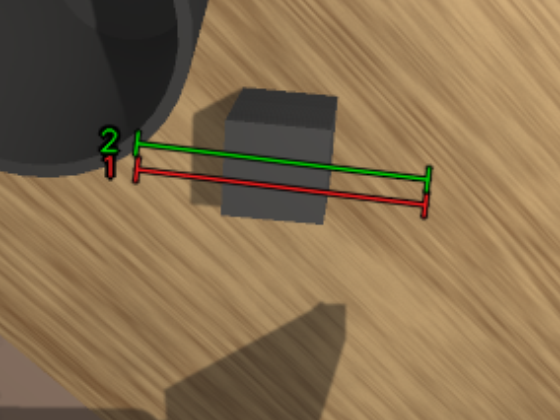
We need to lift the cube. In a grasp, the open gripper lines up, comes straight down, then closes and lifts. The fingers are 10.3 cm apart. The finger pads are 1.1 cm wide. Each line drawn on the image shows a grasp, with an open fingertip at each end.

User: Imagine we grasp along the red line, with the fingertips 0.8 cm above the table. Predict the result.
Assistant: It's held firmly, and lifts cleanly.
